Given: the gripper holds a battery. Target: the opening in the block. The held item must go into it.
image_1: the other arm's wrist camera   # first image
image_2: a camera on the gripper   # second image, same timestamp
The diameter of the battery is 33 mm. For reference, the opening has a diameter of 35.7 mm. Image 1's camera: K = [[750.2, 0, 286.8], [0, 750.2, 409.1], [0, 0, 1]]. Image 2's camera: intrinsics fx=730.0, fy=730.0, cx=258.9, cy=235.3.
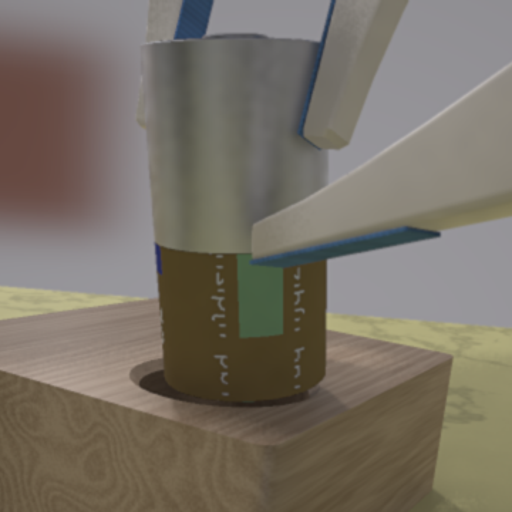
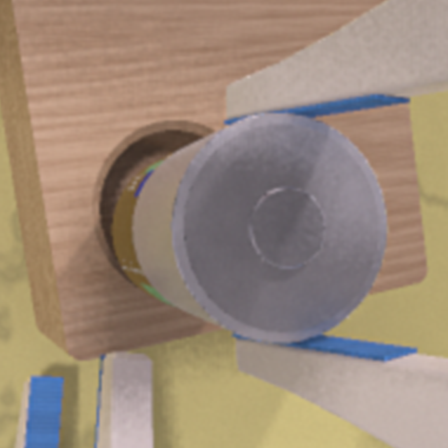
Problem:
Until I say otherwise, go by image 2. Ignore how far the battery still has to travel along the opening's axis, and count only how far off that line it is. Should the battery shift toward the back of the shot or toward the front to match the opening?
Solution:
Toward the front

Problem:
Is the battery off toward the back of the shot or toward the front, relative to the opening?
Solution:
Toward the back

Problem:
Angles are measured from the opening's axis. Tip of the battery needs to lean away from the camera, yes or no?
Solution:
No

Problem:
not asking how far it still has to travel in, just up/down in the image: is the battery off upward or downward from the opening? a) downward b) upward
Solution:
a

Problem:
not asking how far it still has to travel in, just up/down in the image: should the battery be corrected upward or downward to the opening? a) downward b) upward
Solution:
b
